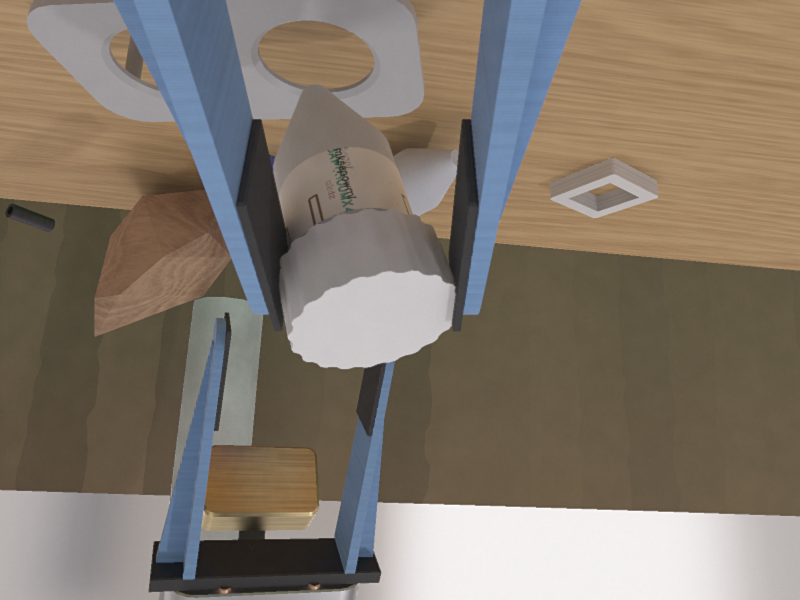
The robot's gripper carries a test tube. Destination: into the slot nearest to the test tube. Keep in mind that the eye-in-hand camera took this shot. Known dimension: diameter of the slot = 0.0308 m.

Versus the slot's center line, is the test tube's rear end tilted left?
No

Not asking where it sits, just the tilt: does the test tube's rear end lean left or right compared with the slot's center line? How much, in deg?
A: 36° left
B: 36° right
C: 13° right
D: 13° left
C

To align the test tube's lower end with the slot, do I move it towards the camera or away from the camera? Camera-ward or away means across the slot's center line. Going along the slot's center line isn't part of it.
Away

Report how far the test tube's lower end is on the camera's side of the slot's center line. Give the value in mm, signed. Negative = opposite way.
10

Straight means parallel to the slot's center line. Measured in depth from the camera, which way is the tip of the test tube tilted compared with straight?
Away from the camera

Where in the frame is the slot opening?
(316, 63)

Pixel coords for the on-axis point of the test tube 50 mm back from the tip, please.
(357, 255)

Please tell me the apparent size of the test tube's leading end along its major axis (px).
27 px

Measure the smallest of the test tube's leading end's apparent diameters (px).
22 px

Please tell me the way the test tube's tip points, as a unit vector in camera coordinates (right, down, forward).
[-0.25, -0.81, 0.53]

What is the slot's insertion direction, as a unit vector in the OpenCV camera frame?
[0.04, -0.96, 0.26]

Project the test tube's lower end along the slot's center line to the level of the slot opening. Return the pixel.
(318, 39)

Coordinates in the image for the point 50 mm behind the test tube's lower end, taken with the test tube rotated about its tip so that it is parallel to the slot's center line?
(298, 292)
